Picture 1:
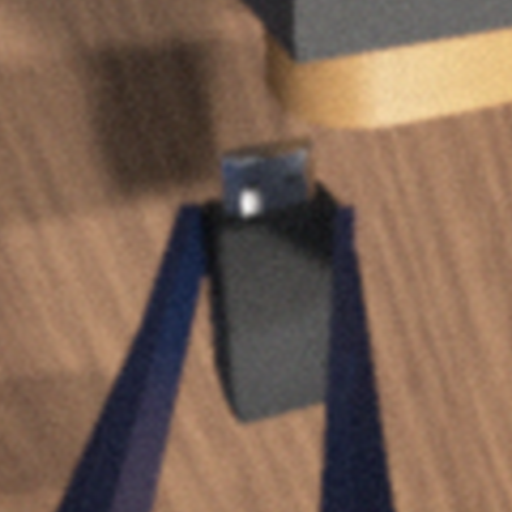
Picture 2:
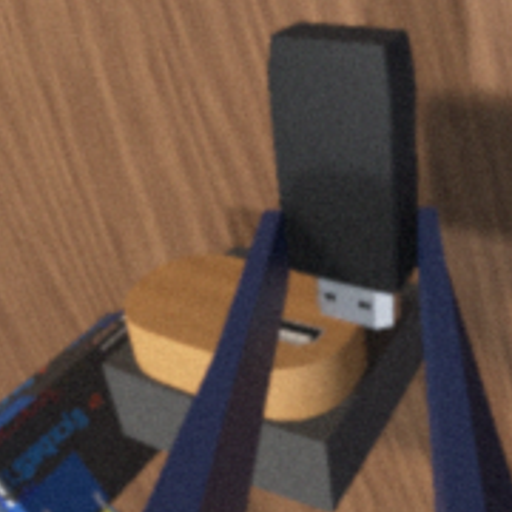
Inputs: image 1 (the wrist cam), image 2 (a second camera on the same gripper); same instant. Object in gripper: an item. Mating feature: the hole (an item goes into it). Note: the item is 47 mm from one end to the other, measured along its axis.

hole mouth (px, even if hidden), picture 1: (361, 93)
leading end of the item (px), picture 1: (267, 149)
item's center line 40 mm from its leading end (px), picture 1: (279, 365)
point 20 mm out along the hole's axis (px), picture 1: (362, 211)
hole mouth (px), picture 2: (280, 328)
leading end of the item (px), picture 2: (354, 314)
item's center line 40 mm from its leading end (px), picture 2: (341, 81)
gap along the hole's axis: 6.6 mm
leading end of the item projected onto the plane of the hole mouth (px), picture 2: (356, 345)
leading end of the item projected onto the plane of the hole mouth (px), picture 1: (265, 108)

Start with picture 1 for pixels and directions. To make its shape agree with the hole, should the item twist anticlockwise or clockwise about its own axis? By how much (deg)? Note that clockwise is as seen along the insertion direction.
anticlockwise, 2°

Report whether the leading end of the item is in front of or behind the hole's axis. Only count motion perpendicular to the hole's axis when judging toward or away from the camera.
in front

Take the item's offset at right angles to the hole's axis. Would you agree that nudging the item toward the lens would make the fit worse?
Yes

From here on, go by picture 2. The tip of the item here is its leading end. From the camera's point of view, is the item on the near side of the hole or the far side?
The near side.

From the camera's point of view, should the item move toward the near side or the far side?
Toward the far side.
